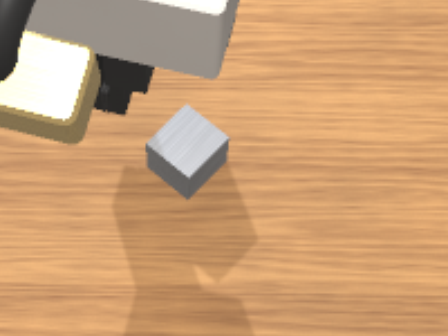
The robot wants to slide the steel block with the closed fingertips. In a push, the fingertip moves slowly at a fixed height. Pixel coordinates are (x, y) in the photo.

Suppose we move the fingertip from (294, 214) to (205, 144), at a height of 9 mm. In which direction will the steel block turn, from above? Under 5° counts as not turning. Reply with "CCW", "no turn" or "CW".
CCW
